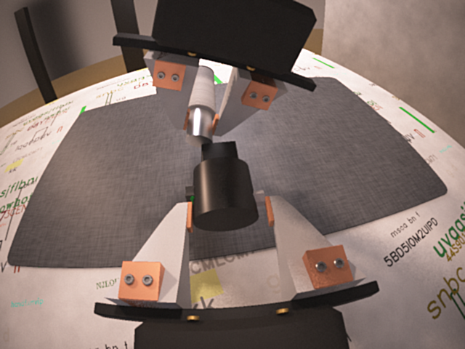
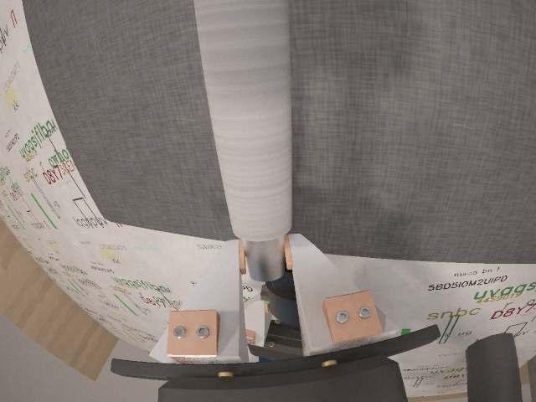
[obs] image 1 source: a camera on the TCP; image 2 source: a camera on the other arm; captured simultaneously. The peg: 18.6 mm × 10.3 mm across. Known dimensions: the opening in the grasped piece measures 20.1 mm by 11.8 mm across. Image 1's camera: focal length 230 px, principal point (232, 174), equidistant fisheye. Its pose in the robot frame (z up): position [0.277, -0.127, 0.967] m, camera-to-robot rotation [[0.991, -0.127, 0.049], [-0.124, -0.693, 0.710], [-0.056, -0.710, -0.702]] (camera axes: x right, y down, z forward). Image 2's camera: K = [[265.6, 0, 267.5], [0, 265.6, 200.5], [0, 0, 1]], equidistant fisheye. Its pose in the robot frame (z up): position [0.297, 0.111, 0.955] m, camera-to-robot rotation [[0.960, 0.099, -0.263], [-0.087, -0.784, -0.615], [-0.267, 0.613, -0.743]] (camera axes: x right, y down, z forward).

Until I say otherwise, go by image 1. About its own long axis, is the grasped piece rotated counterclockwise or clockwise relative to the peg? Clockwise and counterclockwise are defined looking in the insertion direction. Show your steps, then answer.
Across its leading end, its midline runs from (202, 152) to (235, 148)
Matched to the peg, that would run from (202, 147) to (235, 153)
So it's rolled about 19° counterclockwise
So: Counterclockwise
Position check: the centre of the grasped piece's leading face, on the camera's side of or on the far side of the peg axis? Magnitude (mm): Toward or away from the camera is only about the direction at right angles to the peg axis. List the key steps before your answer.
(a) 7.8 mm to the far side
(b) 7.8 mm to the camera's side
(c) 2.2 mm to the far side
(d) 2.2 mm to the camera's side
Image 1: leading end at (219, 150), peg at (199, 141)
Image 2: leading end at (294, 264), peg at (266, 273)
Let g be the gap along the axis, d the offset away from image 1's camera, and s the offset to the right in image 1
s ≈ 13.5 mm
In image 1 it looks 5.7 mm out along the axis: 0.62 g + 0.78 d - 0.06 s = 5.7
In image 2 it looks -3.3 mm out along the axis: 0.55 g - 0.81 d + 0.2 s = -3.3
Solving: g = 0.6 mm, d = 7.8 mm
So: a
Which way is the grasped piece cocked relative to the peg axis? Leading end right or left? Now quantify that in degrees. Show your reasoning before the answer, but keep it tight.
Leading end at (219, 150)
50 mm back along its center line: (225, 210)
If it were straight, that would be at (223, 210)
The difference has a component of 2.0 px right
At about 1.84 px/mm, that's 2.0 / 1.84 = 1.1 mm
Its tail end leans asin(1.1 / 50) = 1° that way, so its leading end points left
So: Left, 1°
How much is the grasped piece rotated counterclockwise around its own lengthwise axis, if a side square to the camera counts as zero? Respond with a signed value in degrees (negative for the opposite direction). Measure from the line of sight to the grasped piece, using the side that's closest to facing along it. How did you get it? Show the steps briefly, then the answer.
Across its leading end, its midline runs from (202, 152) to (235, 148)
Square to the camera, that would run from (202, 152) to (235, 148)
So it's rolled about 0°
So: 0
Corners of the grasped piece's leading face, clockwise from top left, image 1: (201, 143), (235, 140), (236, 156), (203, 159)
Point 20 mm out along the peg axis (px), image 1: (198, 161)
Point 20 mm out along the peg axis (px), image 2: (268, 292)
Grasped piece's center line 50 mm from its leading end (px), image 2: (294, 305)
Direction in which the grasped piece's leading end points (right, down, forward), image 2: [-0.08, -0.75, -0.65]
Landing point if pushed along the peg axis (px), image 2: (294, 263)
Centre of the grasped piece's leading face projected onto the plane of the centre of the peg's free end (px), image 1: (219, 150)
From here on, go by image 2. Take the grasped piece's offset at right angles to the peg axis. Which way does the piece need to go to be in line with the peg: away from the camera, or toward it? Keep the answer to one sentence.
It needs to go toward the camera.
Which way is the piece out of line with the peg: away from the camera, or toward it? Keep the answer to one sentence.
It is out of line away from the camera.
